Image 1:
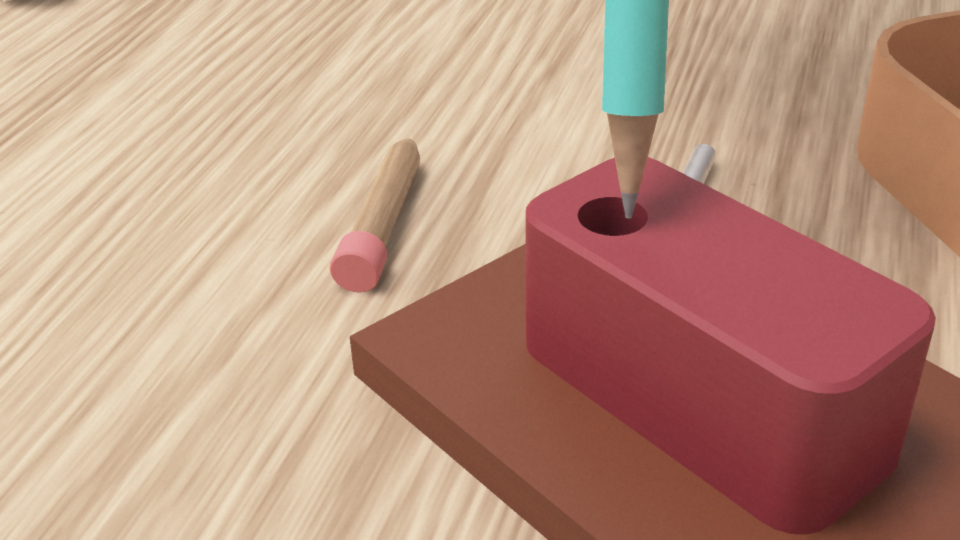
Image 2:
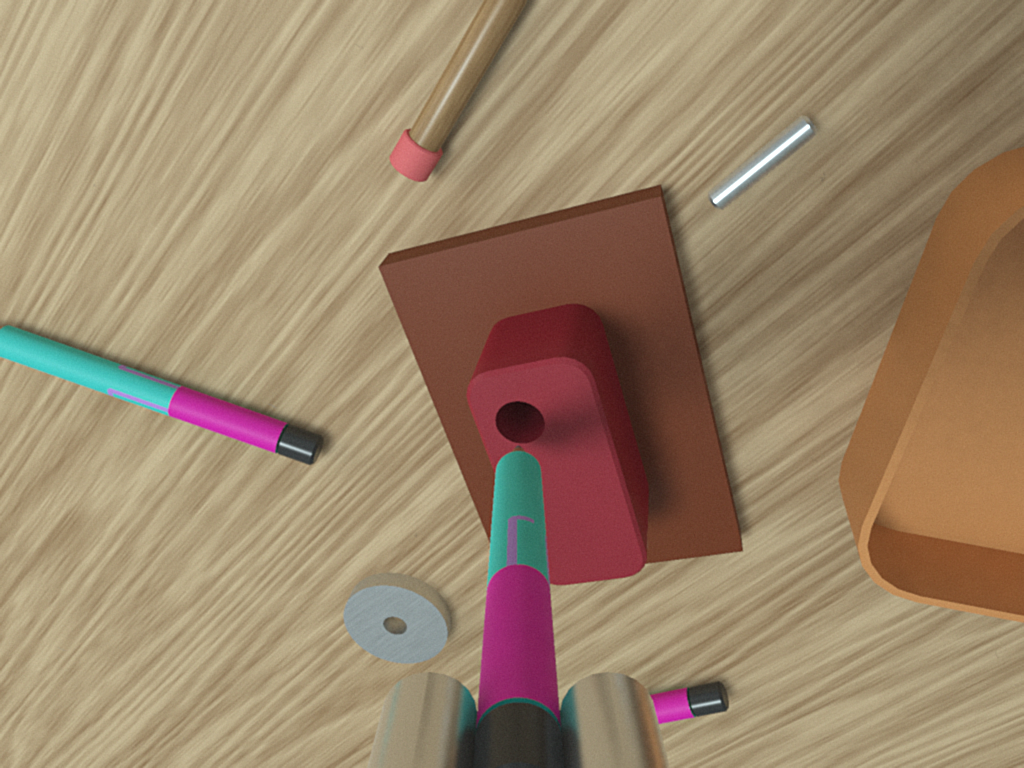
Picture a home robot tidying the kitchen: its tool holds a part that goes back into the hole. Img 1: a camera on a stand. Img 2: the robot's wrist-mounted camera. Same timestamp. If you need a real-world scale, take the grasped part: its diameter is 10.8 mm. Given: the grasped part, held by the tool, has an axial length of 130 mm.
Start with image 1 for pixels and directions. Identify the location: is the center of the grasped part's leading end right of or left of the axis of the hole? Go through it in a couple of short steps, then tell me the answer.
Leading end at [628, 217], hole at [612, 215]
Gap along the axis ≈ 3.0 mm
Pushed straight in, it lands at [627, 231]
Its miss has a component of 16.1 px right
Scale that way ≈ 5.46 px/mm
Offset = 16.1 / 5.46 = 2.9 mm
So: Right

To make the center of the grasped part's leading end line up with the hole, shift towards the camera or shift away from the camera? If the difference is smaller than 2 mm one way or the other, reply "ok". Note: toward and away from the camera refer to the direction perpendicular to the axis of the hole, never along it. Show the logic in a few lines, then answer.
Image 1: leading end at [628, 217], hole at [612, 215]
Image 2: leading end at [518, 447], hole at [519, 422]
Let g be the gap along the axis, d the offset away from image 1's camera, and s the offset to the right in image 1
s ≈ 2.9 mm
In image 1 it looks -0.2 mm out along the axis: 0.83 g + 0.55 d = -0.2
In image 2 it looks 6.3 mm out along the axis: 0.55 g - 0.79 d + 0.25 s = 6.3
Solving: g = 3.0 mm, d = -4.9 mm
So: Away

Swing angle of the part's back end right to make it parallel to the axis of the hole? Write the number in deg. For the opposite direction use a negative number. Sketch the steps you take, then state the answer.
Leading end at [628, 217]
30 mm back along its center line: [635, 50]
If it were straight, that would be at [637, 67]
The difference has a component of 3.3 px left
At about 5.95 px/mm, that's 3.3 / 5.95 = 0.6 mm
Its back end leans asin(0.6 / 30) = 1° that way, so its leading end points right
So: 1

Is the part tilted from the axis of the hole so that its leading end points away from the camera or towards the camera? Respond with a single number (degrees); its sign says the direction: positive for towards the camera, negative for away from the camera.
18
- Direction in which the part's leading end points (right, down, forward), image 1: [0.00, 0.95, 0.31]
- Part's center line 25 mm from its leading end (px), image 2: [518, 480]
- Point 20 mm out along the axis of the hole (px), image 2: [507, 467]
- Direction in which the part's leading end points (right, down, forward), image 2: [0.00, -0.24, 0.97]
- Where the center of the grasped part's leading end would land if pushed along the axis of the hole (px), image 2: [520, 440]
